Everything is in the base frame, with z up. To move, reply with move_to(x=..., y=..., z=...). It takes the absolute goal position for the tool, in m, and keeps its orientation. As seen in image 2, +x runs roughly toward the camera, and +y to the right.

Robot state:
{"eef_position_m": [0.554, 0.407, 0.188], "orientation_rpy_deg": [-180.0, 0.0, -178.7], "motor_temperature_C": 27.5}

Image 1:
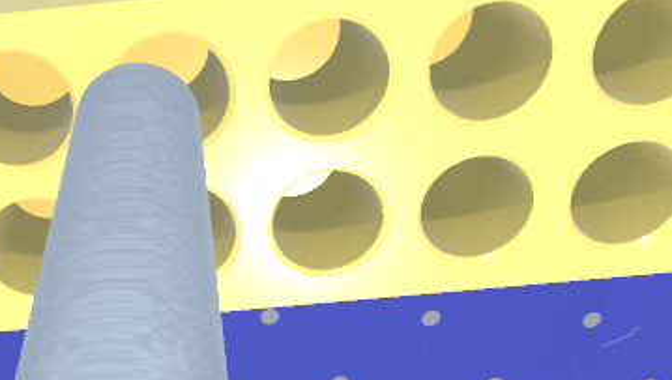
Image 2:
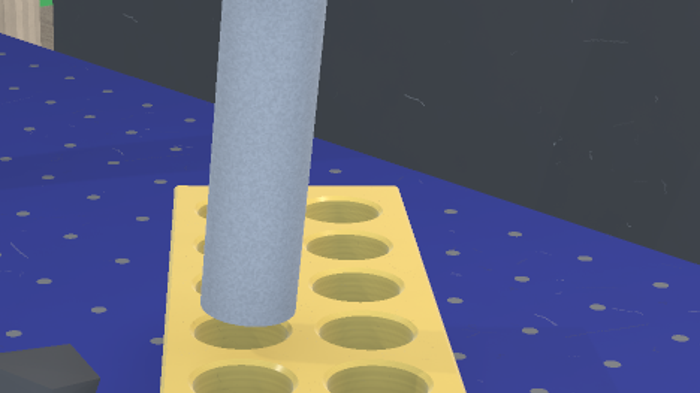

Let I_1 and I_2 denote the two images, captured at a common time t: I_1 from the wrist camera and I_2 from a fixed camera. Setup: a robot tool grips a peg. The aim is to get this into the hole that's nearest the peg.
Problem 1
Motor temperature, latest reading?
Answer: 27.5 C
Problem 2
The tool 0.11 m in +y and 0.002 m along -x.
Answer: move_to(x=0.552, y=0.517, z=0.188)
